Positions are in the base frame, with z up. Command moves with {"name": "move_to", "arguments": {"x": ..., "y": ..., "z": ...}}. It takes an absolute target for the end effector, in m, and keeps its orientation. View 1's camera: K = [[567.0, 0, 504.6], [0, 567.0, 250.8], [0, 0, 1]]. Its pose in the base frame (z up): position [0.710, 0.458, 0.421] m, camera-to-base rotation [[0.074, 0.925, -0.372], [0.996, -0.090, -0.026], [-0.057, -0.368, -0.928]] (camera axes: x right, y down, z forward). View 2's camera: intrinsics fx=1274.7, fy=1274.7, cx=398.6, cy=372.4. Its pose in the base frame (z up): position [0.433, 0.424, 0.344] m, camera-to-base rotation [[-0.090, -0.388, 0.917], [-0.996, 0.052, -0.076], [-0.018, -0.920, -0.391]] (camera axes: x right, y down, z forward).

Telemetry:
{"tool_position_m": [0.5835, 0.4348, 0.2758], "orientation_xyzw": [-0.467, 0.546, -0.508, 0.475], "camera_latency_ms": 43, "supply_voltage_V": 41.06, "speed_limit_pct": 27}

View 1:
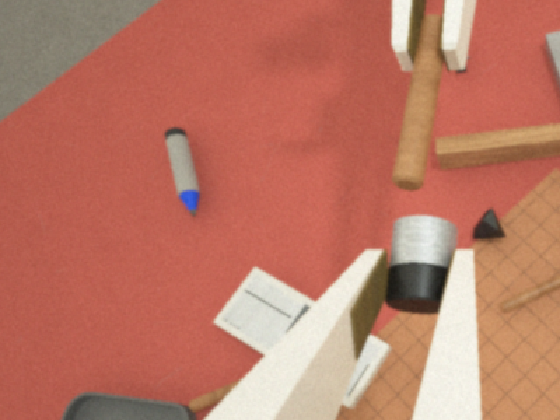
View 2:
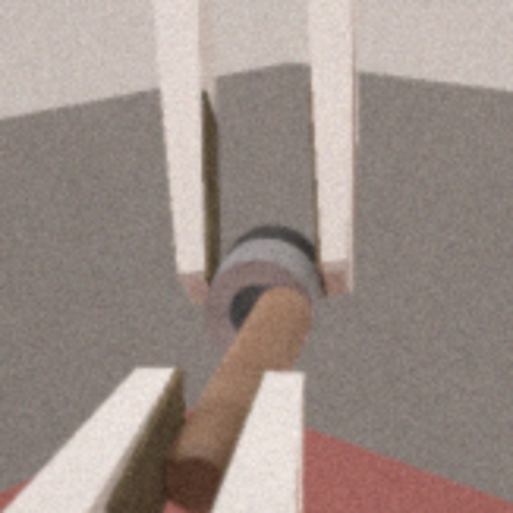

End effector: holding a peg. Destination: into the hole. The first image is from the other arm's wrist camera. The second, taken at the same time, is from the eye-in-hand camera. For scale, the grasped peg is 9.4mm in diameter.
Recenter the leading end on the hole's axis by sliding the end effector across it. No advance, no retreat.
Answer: {"name": "move_to", "arguments": {"x": 0.5840, "y": 0.4406, "z": 0.2719}}
